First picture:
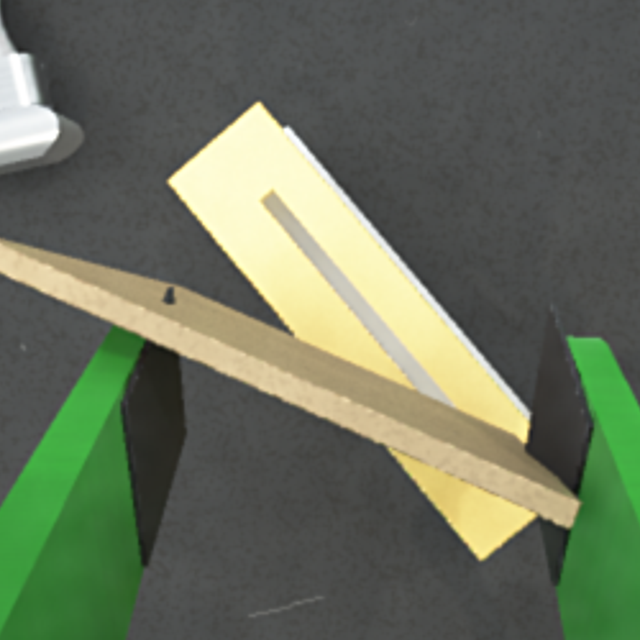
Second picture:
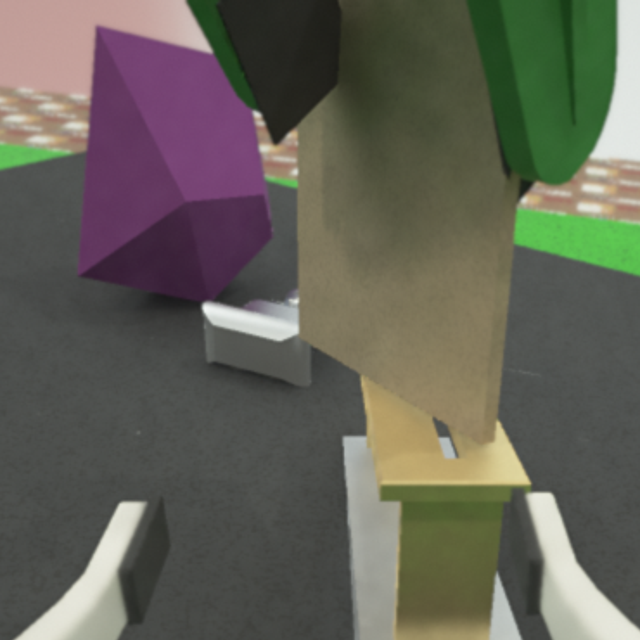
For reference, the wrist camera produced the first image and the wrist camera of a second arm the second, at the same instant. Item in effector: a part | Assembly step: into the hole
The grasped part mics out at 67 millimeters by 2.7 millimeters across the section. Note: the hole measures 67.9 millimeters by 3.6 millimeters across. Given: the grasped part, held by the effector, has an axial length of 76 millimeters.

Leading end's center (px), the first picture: [343, 366]
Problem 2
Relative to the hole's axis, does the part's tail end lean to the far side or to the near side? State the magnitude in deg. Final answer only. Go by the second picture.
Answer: 0°
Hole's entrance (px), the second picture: [431, 388]
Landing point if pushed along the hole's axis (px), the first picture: [343, 366]
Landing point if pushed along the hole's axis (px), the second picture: [382, 387]
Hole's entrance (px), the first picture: [382, 333]
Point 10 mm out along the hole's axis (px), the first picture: [378, 332]
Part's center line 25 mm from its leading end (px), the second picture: [387, 247]
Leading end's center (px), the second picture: [383, 383]
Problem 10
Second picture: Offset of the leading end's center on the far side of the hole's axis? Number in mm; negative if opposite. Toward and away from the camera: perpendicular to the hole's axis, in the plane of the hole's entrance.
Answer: -1
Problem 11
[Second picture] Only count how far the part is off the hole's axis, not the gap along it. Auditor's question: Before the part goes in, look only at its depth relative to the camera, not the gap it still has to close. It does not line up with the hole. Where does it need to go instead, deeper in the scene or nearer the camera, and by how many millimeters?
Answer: Deeper in the scene, 1 mm
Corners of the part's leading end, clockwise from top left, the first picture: [183, 287], [515, 434], [509, 448], [177, 301]
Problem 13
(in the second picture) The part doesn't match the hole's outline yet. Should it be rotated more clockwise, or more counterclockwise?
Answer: It should be rotated more clockwise.
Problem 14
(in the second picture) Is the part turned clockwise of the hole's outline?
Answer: No.
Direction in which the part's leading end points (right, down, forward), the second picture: [-0.05, 0.89, 0.45]
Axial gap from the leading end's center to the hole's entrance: 1 mm
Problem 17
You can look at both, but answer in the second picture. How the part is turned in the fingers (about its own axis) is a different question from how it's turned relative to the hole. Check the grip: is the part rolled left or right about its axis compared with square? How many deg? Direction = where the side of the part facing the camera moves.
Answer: 21° left
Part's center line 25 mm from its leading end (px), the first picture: [325, 368]
